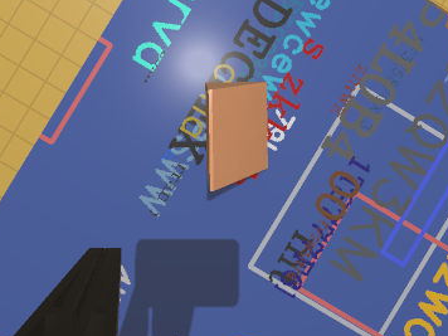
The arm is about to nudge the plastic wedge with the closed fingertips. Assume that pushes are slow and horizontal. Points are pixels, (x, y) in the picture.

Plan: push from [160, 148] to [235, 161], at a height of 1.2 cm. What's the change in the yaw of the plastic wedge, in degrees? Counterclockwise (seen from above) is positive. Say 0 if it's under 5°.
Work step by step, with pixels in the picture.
In the picture, it goes mostly right.
The center of mass is at [229, 129].
The push's line passes below the center of mass.
Pushing right, below the center of mass, turns it counterclockwise.
Answer: 40
